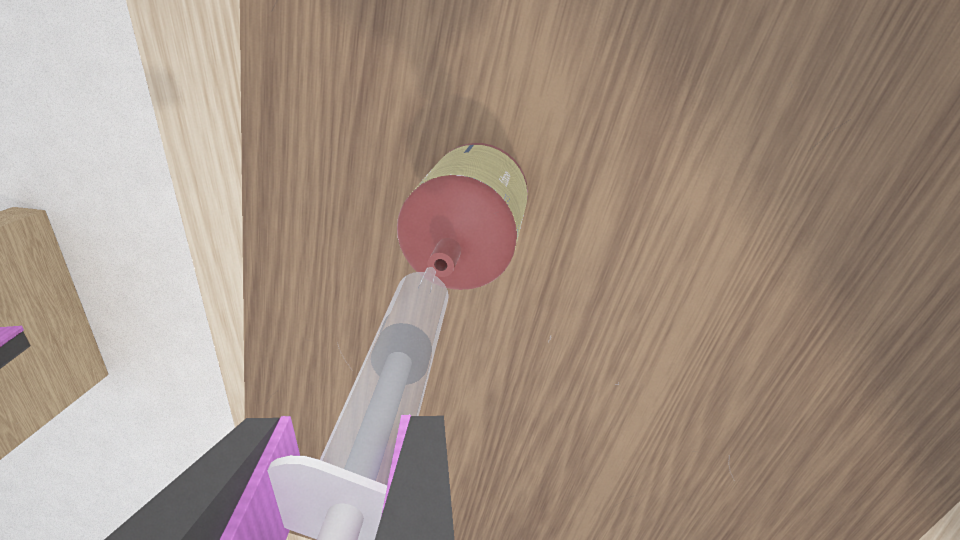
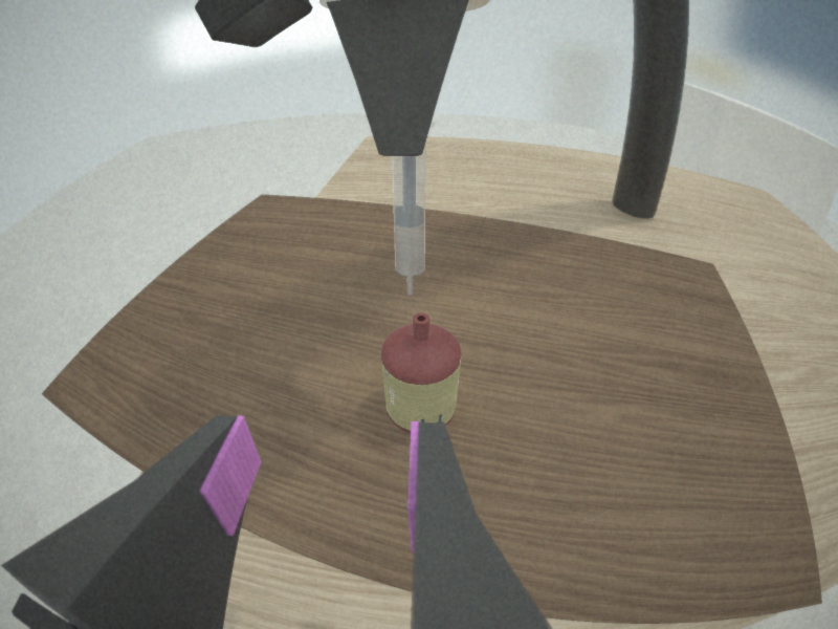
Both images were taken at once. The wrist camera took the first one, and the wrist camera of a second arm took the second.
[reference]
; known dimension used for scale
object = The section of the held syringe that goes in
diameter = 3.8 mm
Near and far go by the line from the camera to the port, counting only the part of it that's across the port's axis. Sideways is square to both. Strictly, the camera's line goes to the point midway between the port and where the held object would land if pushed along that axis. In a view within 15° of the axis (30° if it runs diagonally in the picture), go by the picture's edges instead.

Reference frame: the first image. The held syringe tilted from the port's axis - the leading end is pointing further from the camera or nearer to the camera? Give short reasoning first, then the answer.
Leading end at [430, 271]
50 mm back along its center line: [393, 378]
If it were straight, that would be at [372, 378]
The difference has a component of 8.1 px nearer to the camera
At about 3.51 px/mm, that's 8.1 / 3.51 = 2.3 mm
Its rear end leans asin(2.3 / 50) = 3° that way, so its leading end points further from the camera
Answer: further
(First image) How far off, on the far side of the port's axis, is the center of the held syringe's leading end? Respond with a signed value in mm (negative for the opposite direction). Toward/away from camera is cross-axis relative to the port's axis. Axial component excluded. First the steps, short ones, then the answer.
The first image: leading end at [430, 271], port at [440, 265]
The second image: leading end at [410, 293], port at [421, 318]
Let g be the gap along the axis, d the offset away from the first image's camera, and s the offset to the right in the first image
s ≈ -1.8 mm
In the first image it looks 3.1 mm out along the axis: 0.5 g + 0.87 d + 0.01 s = 3.1
In the second image it looks 12.4 mm out along the axis: 0.76 g - 0.33 d + 0.57 s = 12.4
Solving: g = 15.4 mm, d = -5.3 mm
Answer: -5.3
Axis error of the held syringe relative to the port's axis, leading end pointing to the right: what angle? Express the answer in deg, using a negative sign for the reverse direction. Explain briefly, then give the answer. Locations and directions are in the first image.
Leading end at [430, 271]
50 mm back along its center line: [393, 378]
If it were straight, that would be at [372, 378]
The difference has a component of 18.8 px to the right
At about 4.71 px/mm, that's 18.8 / 4.71 = 4.0 mm
Its rear end leans asin(4.0 / 50) = 5° that way, so its leading end points to the left
Answer: -5
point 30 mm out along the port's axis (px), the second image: [421, 270]
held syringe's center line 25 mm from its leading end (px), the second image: [409, 248]
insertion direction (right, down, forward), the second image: [-0.01, 0.77, 0.64]
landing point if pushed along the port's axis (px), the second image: [410, 316]
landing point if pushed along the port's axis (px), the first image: [442, 249]
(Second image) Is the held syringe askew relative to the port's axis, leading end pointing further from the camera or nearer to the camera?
nearer
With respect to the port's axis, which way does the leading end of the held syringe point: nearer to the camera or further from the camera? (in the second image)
nearer
